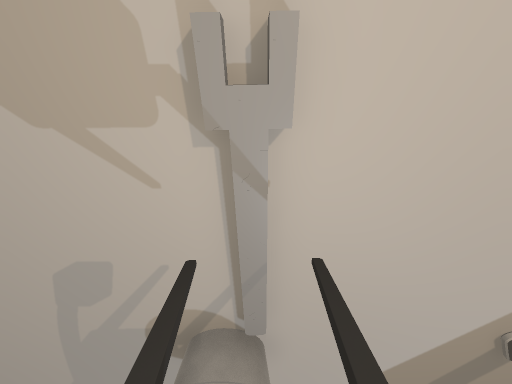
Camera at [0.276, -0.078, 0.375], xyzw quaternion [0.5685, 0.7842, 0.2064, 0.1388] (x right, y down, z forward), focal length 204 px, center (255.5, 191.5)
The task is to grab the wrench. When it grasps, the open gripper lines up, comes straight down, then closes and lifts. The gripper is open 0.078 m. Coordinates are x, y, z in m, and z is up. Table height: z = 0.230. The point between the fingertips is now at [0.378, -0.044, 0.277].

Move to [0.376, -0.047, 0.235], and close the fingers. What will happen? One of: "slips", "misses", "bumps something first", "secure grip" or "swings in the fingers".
secure grip

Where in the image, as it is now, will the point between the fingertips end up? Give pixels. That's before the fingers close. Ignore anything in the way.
[251, 220]

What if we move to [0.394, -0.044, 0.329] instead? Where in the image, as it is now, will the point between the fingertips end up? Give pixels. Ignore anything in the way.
[245, 368]
